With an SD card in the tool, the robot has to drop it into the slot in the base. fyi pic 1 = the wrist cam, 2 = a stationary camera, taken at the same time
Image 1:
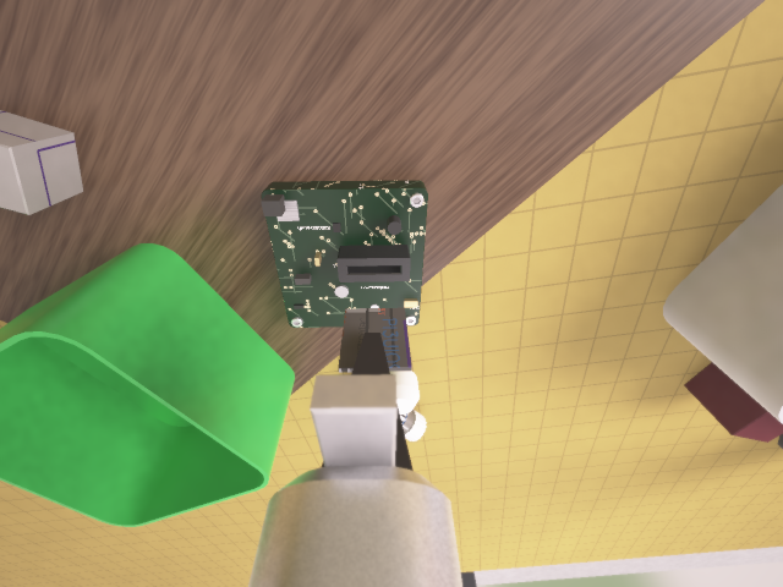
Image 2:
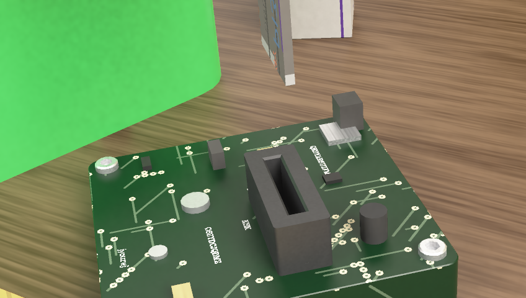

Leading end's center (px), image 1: [375, 309]
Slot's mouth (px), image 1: [374, 270]
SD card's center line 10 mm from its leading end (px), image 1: [375, 326]
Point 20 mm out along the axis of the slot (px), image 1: [373, 293]
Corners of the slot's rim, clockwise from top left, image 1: [347, 267], [400, 266], [400, 273], [347, 274]
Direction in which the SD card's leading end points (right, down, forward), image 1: [-0.02, -0.56, 0.83]
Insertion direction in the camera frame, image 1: [-0.02, -0.56, 0.83]
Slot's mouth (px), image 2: [284, 183]
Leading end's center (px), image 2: [277, 63]
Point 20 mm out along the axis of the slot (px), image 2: [278, 111]
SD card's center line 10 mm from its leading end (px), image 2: [274, 22]
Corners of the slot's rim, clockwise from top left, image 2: [264, 158], [279, 155], [306, 210], [289, 213]
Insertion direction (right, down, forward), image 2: [0.08, 0.86, 0.51]
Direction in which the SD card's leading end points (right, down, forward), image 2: [0.08, 0.86, 0.51]
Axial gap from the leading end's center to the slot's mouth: 32.4 mm
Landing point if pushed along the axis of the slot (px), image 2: [287, 183]
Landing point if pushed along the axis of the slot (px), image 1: [375, 269]
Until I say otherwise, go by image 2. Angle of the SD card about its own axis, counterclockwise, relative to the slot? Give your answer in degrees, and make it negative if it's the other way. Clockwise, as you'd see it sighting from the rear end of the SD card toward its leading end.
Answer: 0
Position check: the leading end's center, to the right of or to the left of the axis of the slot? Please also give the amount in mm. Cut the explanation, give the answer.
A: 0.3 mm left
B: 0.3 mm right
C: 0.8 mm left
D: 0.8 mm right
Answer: D
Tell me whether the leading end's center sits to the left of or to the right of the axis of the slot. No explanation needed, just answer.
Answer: Right
